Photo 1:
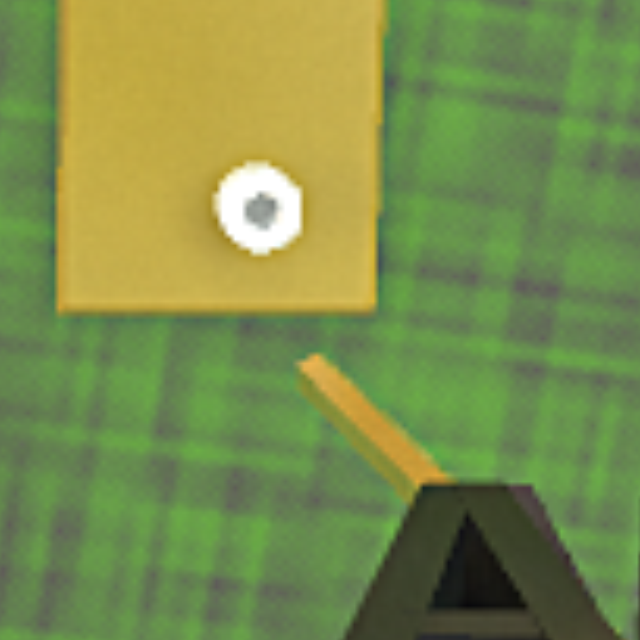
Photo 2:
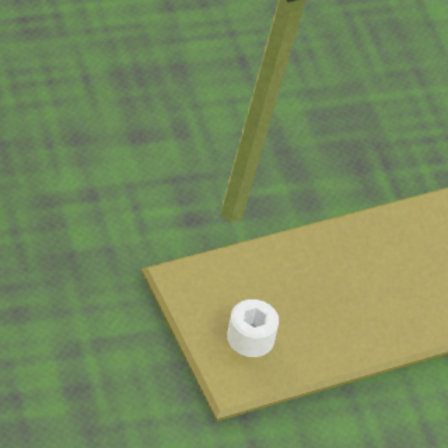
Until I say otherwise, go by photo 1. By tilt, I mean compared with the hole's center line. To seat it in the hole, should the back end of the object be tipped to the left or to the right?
left
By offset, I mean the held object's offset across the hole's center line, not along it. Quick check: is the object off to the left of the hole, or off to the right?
It's off to the right.
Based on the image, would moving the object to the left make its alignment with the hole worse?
No
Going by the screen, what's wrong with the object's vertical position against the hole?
It's low
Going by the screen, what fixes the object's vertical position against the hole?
Bring it higher
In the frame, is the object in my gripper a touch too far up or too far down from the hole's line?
down
